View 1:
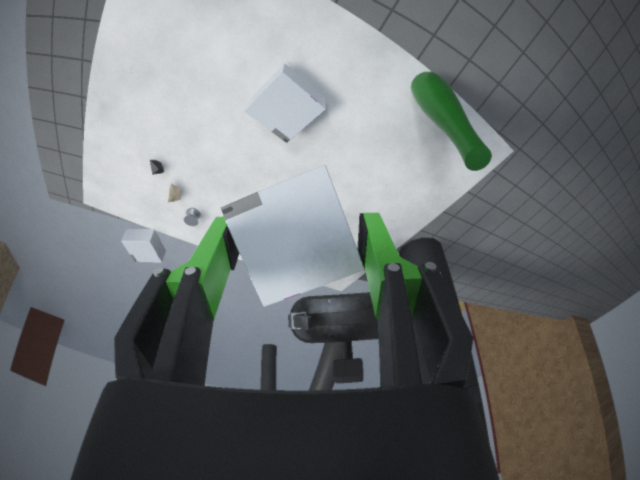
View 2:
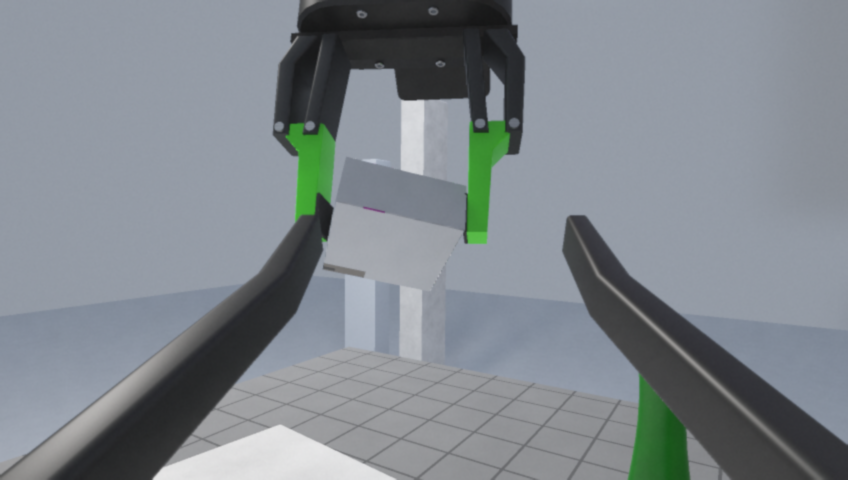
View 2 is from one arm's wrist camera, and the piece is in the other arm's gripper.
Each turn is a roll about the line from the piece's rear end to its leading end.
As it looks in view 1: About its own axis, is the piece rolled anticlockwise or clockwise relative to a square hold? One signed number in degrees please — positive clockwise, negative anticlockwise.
-20
